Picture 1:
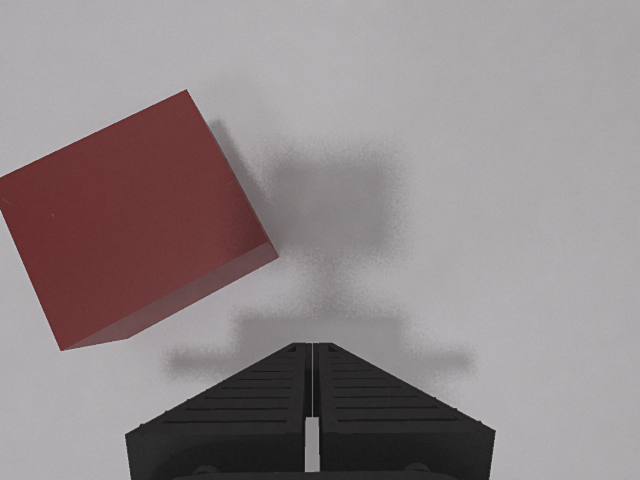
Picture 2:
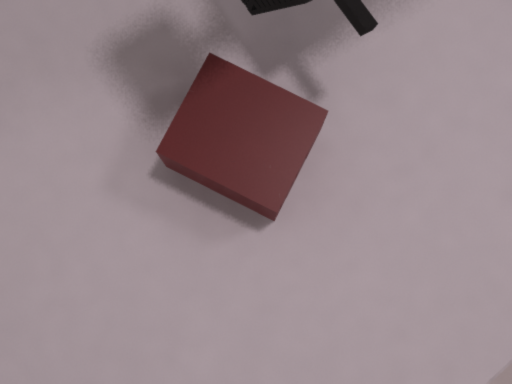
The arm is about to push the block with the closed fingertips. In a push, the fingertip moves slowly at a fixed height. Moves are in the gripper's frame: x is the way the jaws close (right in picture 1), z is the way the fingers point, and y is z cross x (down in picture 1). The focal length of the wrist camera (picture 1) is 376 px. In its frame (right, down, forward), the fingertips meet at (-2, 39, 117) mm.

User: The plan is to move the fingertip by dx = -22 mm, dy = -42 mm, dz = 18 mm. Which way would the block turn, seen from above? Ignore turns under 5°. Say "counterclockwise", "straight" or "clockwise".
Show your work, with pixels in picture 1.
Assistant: The push goes from (312, 365) to (245, 222).
In picture 1, it goes mostly up.
The center of mass is at (154, 225). Projected to the push's height, it's at (145, 220).
The push's line passes right of the center of mass.
Pushing up, right of the center of mass, turns it counterclockwise.
Answer: counterclockwise
